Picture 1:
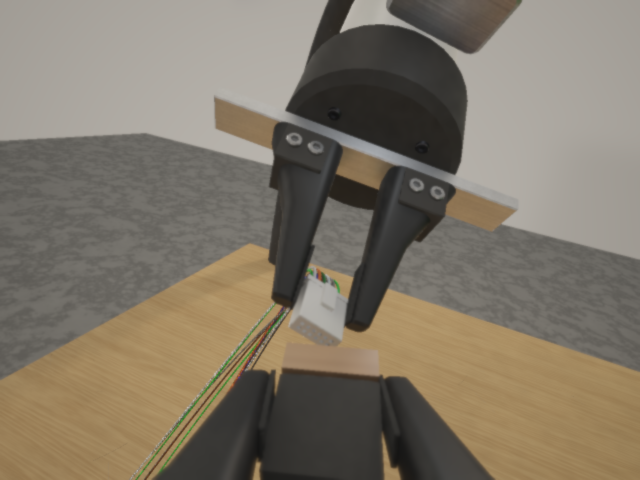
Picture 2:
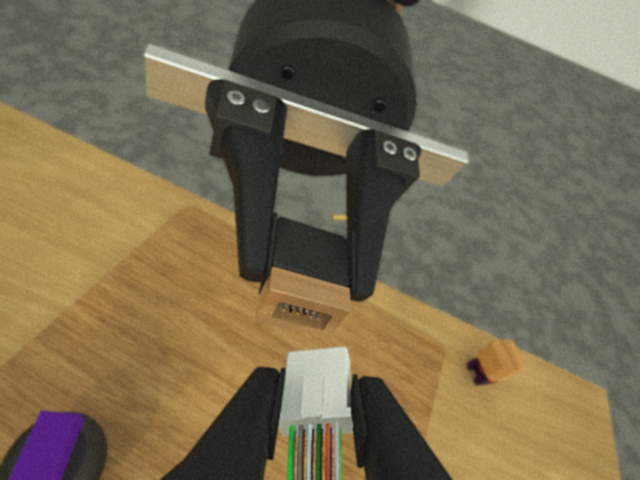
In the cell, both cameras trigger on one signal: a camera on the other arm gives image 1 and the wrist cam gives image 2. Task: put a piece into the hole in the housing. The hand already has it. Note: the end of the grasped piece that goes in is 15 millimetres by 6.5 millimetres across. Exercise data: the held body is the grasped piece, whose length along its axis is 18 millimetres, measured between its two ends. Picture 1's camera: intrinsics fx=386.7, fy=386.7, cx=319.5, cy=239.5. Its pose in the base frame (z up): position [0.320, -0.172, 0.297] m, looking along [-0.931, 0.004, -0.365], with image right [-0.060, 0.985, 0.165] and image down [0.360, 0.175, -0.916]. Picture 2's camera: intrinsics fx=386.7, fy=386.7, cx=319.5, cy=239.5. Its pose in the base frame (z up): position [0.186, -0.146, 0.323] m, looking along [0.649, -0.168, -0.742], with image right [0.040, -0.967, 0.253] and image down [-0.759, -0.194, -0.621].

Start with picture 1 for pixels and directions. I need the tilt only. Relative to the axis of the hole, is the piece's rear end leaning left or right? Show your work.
Leading end at (314, 334)
10 mm back along its center line: (320, 310)
If it were straight, that would be at (318, 310)
The difference has a component of 1.9 px right
At about 3.25 px/mm, that's 1.9 / 3.25 = 0.6 mm
Its rear end leans asin(0.6 / 10) = 3° that way, so its leading end points left
Answer: right
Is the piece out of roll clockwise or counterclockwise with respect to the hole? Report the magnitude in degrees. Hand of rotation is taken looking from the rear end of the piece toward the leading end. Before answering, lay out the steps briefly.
Across its leading end, its midline runs from (293, 321) to (336, 347)
Matched to the hole, that would run from (289, 331) to (341, 337)
So it's rolled about 33° counterclockwise
Answer: 33° counterclockwise
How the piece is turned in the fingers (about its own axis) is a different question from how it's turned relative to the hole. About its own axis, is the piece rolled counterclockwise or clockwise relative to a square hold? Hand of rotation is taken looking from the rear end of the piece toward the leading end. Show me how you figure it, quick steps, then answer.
Across its leading end, its midline runs from (293, 321) to (336, 347)
Square in the fingers, that would run from (290, 325) to (339, 343)
So it's rolled about 17° counterclockwise
Answer: counterclockwise
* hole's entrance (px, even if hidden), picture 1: (330, 364)
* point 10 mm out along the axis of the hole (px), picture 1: (333, 336)
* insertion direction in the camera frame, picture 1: [-0.09, 0.52, -0.85]
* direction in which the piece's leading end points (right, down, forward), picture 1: [-0.15, 0.52, -0.84]
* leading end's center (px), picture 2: (319, 356)
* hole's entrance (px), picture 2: (302, 316)
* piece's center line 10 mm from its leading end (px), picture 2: (317, 392)
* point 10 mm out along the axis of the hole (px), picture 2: (300, 347)
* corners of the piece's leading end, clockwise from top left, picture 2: (287, 351), (346, 345), (350, 361), (293, 366)
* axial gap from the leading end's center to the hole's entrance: 10.8 mm
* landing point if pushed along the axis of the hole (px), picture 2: (319, 322)
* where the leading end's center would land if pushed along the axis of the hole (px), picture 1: (310, 364)
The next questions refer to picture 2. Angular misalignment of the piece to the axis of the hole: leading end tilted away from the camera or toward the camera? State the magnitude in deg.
2° away
